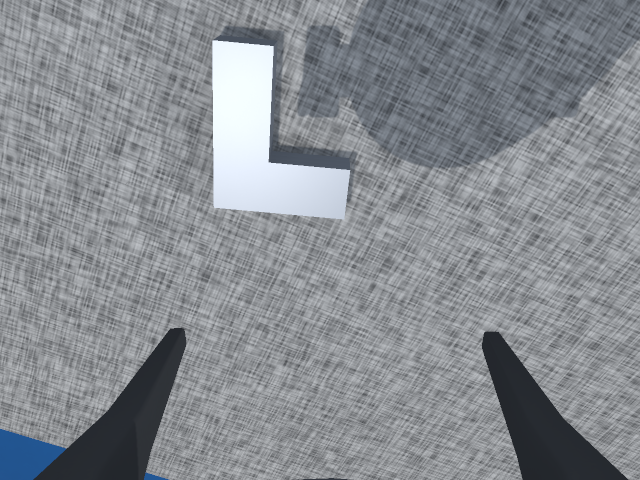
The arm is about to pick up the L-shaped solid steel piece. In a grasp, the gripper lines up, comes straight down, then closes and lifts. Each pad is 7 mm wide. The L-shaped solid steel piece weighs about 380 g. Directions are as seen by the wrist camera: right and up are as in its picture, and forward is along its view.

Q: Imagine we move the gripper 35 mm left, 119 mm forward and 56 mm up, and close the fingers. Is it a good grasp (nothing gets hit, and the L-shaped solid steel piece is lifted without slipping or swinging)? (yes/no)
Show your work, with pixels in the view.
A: Open fingertips: (176, 180) and (337, 181)
Their height above the table: 4 mm
Way in: a finger hits the L-shaped solid steel piece at (338, 185).
Answer: no

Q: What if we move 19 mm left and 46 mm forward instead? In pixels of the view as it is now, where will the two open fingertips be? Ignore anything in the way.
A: (166, 312) and (389, 314)
